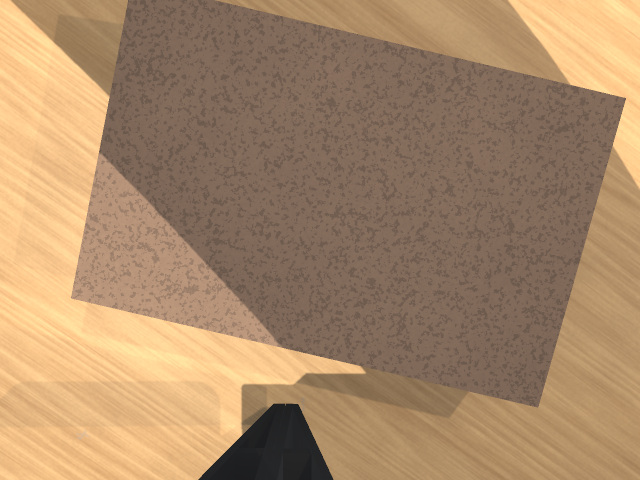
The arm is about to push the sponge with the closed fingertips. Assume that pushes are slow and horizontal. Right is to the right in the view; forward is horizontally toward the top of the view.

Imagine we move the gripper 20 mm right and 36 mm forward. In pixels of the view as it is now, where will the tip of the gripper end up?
(369, 281)

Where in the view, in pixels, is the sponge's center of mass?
(339, 200)

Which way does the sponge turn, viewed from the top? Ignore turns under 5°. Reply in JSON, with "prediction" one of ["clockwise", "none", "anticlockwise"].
{"prediction": "anticlockwise"}

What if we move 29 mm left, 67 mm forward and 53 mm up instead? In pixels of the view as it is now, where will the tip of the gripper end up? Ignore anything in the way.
(10, 103)
